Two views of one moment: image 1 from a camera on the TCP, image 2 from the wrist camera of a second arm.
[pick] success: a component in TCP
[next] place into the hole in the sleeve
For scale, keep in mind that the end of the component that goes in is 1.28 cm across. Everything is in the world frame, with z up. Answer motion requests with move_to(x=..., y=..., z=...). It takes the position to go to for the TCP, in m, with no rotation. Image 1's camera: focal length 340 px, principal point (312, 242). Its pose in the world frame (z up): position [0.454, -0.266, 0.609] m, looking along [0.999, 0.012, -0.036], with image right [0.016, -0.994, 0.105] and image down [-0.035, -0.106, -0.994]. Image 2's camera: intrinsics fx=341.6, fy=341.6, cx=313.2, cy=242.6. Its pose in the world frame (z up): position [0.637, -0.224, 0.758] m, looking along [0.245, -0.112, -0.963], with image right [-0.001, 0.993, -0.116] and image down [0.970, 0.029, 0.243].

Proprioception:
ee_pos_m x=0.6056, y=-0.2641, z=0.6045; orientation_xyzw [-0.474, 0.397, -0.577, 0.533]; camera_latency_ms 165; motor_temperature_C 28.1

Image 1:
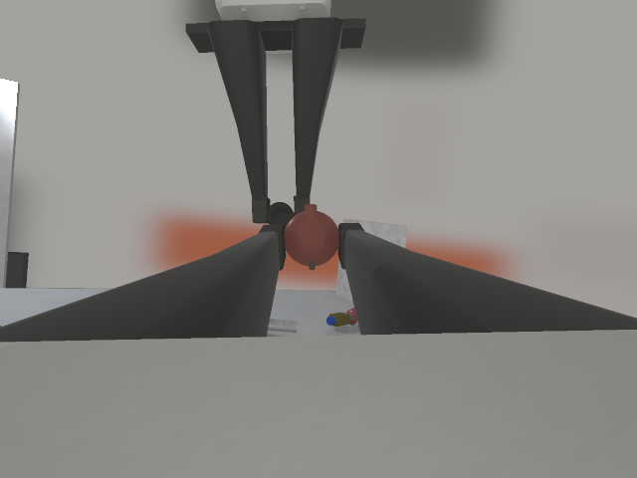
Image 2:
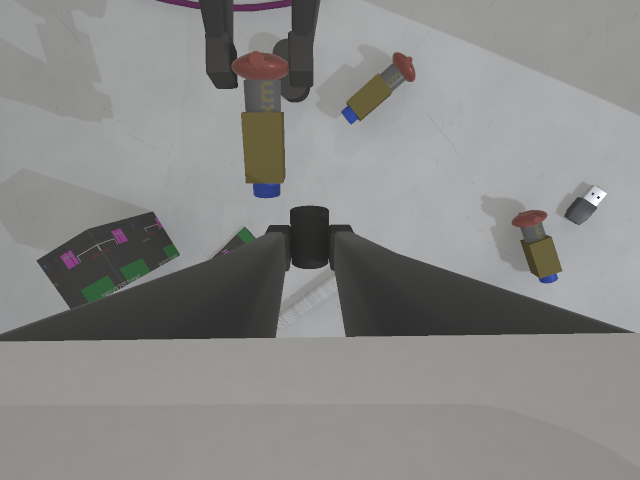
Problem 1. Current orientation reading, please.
[-0.474, 0.397, -0.577, 0.533]
